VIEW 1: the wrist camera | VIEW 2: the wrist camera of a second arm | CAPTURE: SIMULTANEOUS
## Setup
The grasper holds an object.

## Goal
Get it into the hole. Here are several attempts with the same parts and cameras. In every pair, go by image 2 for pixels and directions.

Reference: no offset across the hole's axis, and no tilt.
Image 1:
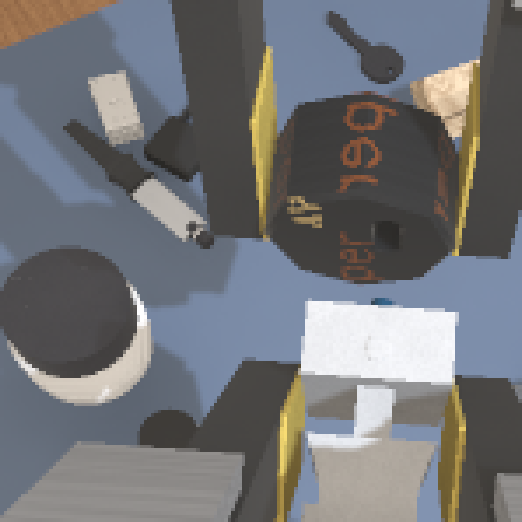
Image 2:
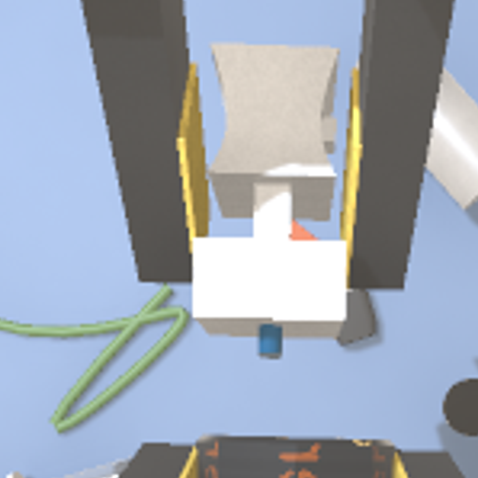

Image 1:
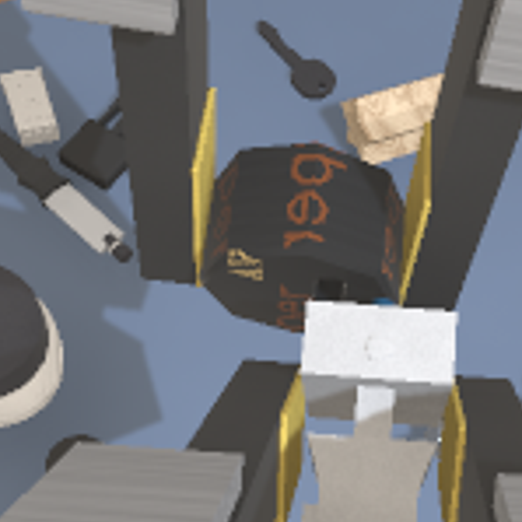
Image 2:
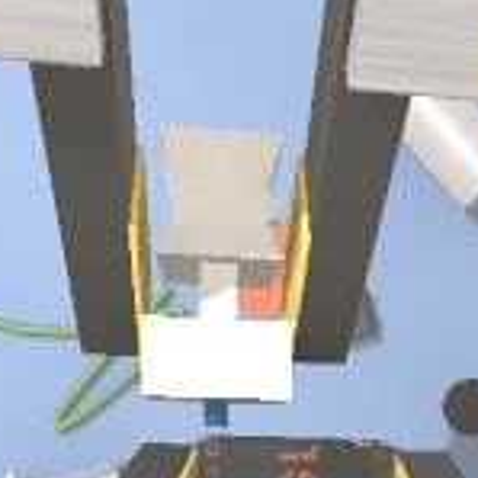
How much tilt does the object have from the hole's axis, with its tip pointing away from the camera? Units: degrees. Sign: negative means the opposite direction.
0

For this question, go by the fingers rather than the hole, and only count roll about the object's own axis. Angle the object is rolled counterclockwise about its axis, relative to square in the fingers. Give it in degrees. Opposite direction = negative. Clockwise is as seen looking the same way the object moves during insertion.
0

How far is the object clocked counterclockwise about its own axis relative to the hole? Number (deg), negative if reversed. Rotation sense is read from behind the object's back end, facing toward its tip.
7

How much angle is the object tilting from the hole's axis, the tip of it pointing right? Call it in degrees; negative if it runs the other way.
0

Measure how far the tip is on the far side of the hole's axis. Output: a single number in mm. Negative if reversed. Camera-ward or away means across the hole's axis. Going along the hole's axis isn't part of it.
2

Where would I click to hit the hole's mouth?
[268, 436]

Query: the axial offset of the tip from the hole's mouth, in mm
2 mm
